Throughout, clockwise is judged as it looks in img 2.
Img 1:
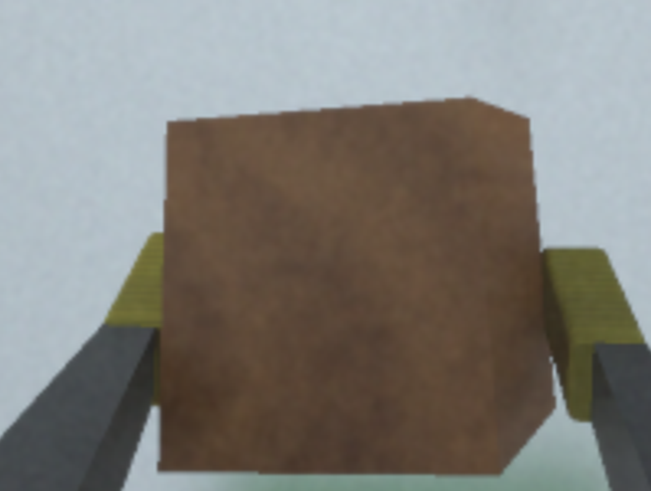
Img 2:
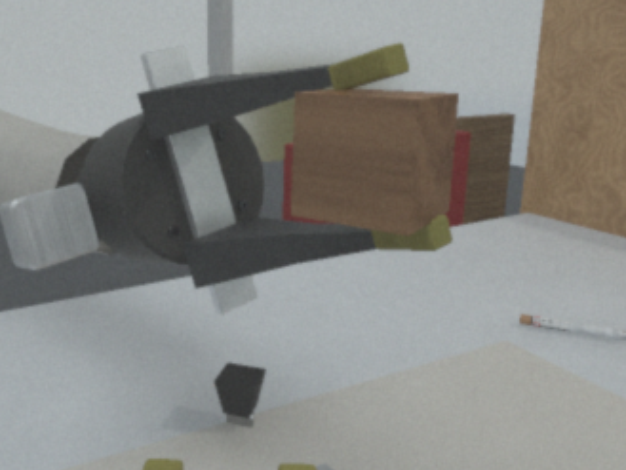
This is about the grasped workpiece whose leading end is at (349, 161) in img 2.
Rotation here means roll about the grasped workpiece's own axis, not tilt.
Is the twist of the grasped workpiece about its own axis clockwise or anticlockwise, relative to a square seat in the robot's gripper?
clockwise
